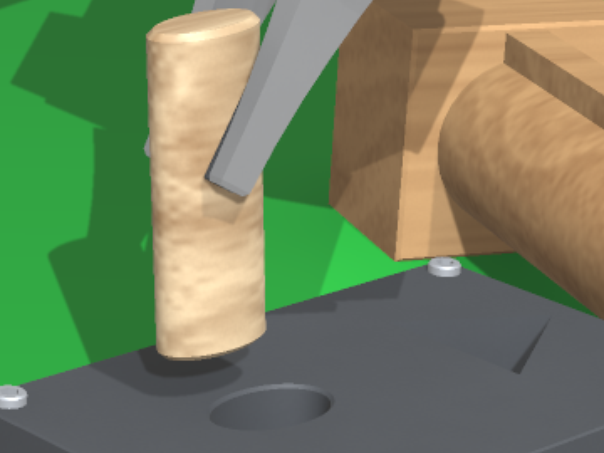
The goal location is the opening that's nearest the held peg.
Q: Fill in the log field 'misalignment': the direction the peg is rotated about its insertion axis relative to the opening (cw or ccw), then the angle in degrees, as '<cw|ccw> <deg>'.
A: cw 6
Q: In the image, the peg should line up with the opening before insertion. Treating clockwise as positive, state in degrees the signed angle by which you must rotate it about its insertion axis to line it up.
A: -6°
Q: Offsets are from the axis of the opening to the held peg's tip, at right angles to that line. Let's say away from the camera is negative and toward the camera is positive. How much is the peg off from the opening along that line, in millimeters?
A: -5.8 mm
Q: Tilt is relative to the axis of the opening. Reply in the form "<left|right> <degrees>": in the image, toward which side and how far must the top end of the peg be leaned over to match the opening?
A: right 4
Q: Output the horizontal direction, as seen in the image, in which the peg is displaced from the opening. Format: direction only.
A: left
